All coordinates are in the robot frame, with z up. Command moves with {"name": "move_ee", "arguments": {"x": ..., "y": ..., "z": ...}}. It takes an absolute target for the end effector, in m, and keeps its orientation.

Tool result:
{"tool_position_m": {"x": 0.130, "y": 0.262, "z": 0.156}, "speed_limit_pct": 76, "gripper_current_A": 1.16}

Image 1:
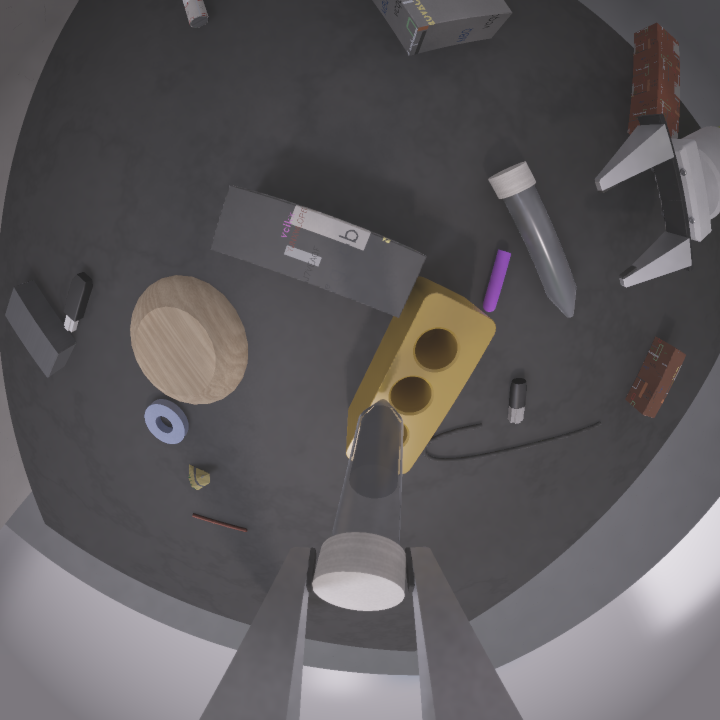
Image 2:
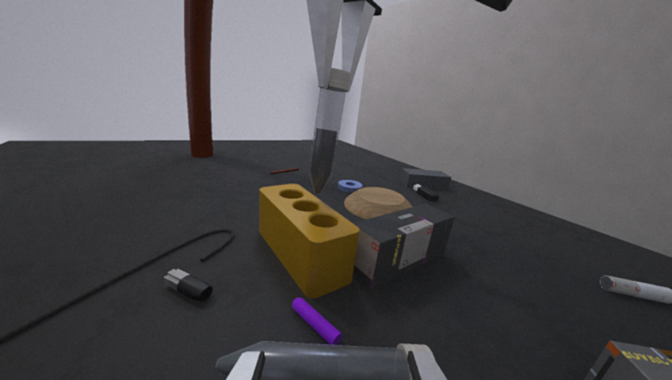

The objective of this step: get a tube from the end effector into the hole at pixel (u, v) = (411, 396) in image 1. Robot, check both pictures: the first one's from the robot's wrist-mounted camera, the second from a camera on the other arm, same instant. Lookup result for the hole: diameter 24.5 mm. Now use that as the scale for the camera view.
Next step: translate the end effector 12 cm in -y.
{"name": "move_ee", "arguments": {"x": 0.130, "y": 0.142, "z": 0.156}}

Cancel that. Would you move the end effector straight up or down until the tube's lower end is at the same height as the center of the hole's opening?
{"name": "move_ee", "arguments": {"x": 0.130, "y": 0.262, "z": 0.149}}
